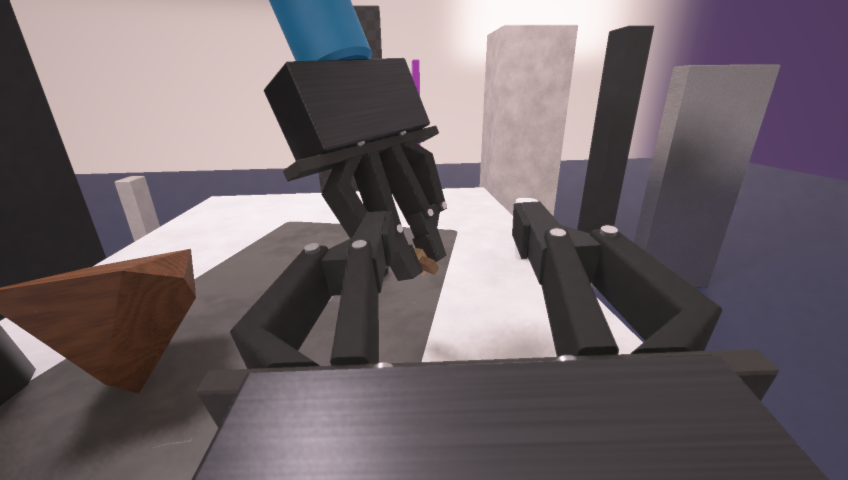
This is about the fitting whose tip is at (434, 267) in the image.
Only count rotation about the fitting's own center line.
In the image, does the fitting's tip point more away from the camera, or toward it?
Toward

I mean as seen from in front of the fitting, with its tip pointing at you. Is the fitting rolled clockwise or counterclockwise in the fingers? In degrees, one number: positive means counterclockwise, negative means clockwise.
32
